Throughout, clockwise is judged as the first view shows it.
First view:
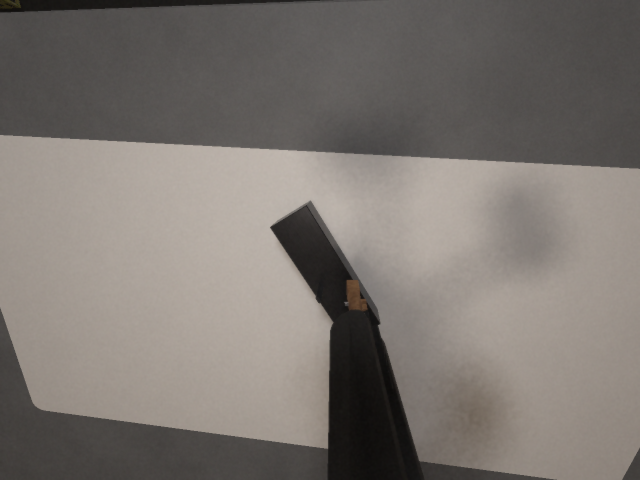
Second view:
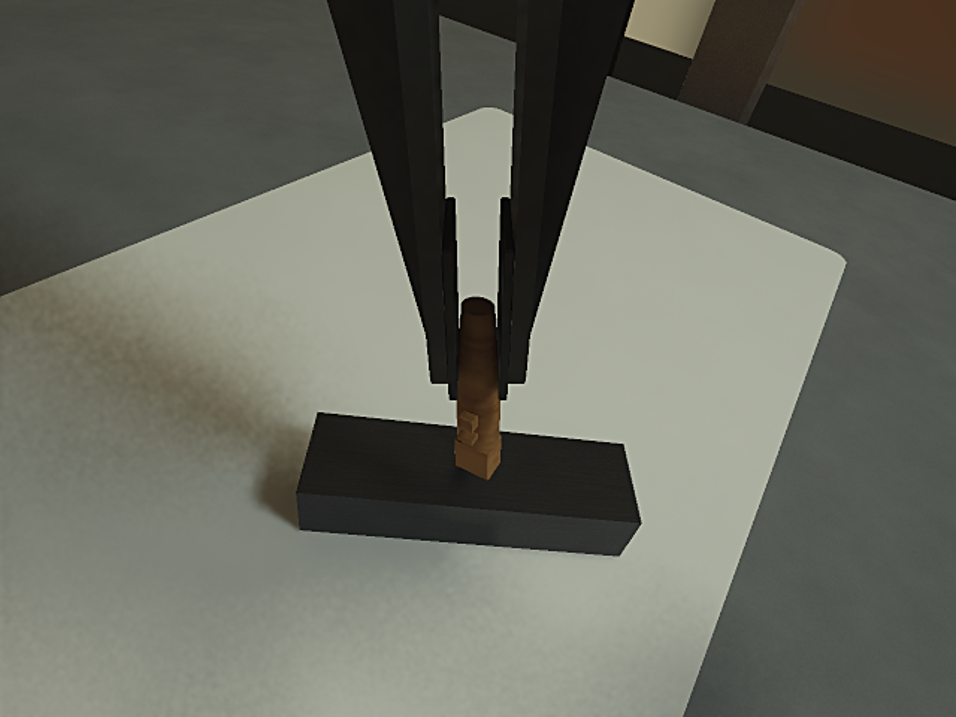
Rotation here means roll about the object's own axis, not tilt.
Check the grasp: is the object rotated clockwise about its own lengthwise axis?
yes
